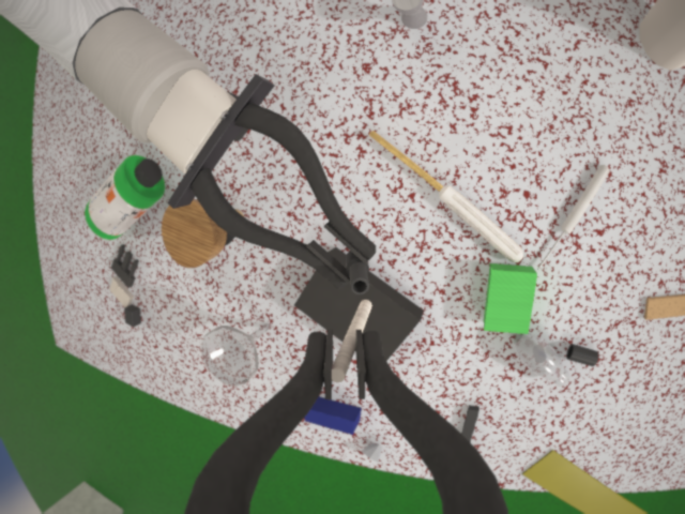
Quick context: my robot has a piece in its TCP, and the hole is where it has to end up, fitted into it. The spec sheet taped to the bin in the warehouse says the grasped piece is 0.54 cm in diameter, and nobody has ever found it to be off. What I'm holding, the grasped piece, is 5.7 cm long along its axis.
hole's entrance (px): [359, 286]
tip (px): [365, 305]
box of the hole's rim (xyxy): [353, 280, 366, 292]
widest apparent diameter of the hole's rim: 14 px
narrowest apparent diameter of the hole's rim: 12 px
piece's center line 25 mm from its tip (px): [355, 330]
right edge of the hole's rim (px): [366, 285]
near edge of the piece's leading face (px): [365, 299]
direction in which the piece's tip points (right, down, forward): [0.22, -0.26, 0.94]
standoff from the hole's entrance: 9.6 mm
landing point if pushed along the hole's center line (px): [364, 294]
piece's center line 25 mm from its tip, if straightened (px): [370, 337]

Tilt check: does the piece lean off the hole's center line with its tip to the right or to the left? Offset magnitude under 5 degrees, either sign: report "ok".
right

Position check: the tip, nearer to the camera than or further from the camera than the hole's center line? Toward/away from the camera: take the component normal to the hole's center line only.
further

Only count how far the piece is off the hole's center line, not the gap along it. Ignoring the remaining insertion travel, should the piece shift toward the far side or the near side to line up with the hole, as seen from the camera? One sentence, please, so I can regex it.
It should shift toward the near side.

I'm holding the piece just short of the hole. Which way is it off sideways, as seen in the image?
Right.

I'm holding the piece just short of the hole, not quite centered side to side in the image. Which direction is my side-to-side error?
Rightward.

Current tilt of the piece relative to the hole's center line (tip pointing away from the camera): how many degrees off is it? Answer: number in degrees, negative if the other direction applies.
+9

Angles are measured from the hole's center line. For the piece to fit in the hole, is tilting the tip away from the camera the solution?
No
